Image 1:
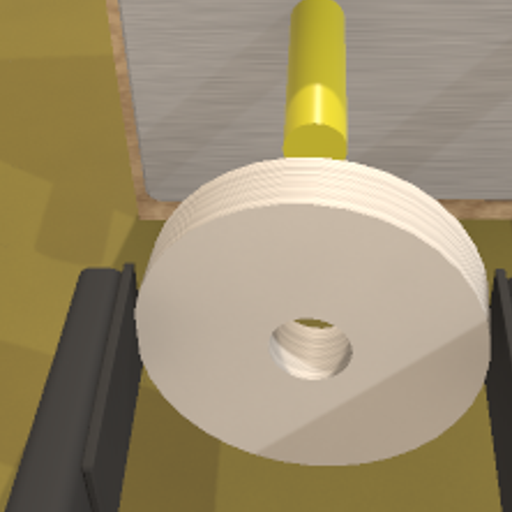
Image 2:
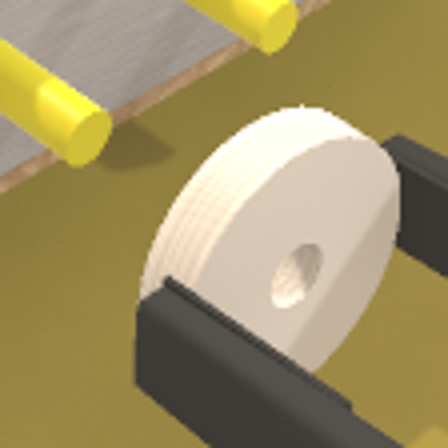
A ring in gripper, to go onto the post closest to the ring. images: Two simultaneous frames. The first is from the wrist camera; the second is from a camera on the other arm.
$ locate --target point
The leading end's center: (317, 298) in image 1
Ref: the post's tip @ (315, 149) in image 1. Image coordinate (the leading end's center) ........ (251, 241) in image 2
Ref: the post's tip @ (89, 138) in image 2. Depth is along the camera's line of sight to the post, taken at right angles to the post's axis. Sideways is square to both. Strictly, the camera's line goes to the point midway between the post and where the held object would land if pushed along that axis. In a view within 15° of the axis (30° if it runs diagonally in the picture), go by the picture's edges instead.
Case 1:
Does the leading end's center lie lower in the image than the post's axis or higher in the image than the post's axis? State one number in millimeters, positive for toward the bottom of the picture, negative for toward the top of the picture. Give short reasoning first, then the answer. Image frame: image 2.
Leading end at (251, 241), post at (89, 138)
Gap along the axis ≈ 32.7 mm
Pushed straight on, it lands at (93, 128)
Its miss has a component of 10.6 px toward the top of the picture
Scale that way ≈ 6.63 px/mm
Offset = 10.6 / 6.63 = 1.6 mm
=> -1.6
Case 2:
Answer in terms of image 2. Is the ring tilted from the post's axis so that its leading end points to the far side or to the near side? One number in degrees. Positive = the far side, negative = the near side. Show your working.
Leading end at (251, 241)
10 mm back along its center line: (300, 278)
If it were straight, that would be at (304, 279)
The difference has a component of 3.4 px to the near side
At about 3.03 px/mm, that's 3.4 / 3.03 = 1.1 mm
Its rear end leans asin(1.1 / 10) = 6° that way, so its leading end points to the far side
=> 6
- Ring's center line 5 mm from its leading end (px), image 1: (313, 326)
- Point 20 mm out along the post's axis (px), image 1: (313, 240)
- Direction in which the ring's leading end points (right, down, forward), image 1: [0.09, -0.65, 0.76]
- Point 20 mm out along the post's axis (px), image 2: (183, 206)
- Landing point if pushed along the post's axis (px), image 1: (319, 140)
